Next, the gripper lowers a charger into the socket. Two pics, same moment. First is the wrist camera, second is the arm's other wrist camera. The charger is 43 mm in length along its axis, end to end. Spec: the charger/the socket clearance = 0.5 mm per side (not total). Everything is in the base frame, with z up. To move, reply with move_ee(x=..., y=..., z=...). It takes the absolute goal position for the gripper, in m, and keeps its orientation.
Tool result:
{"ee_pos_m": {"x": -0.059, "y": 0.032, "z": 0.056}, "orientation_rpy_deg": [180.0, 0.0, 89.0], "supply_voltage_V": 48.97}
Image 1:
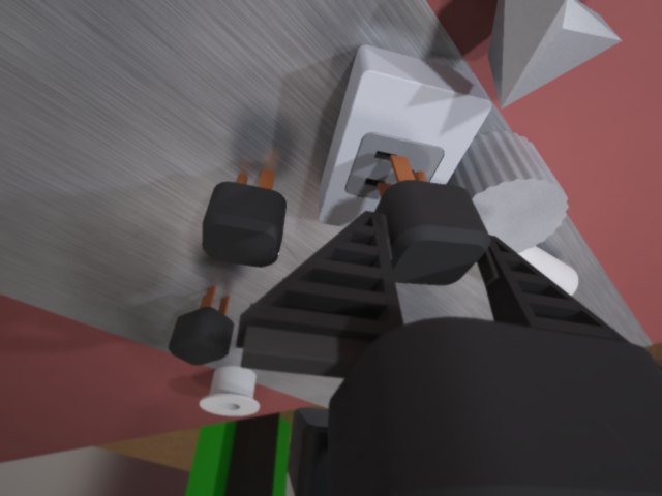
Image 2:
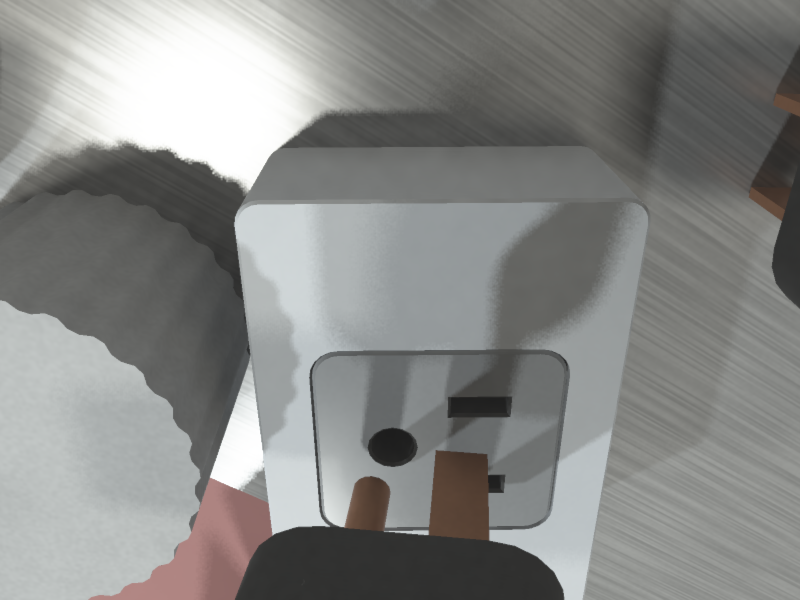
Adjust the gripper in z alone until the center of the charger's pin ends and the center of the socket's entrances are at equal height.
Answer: move_ee(x=-0.059, y=0.032, z=0.052)
